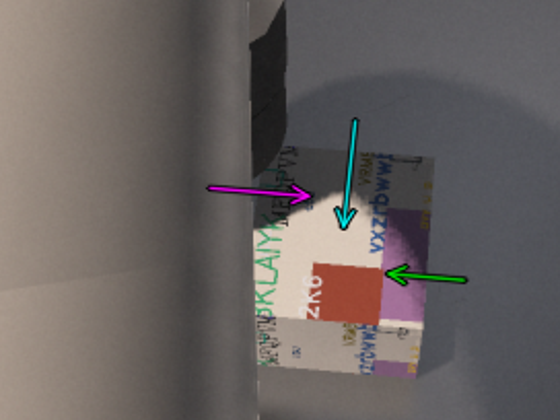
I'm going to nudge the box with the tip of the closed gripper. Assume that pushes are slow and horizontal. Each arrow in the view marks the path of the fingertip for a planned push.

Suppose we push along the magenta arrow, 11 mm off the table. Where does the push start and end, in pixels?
From [209, 188] to [308, 196]

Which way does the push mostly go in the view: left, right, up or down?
right

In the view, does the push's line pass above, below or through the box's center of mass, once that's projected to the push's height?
Above it

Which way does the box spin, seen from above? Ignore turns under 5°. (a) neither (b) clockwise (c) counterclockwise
b
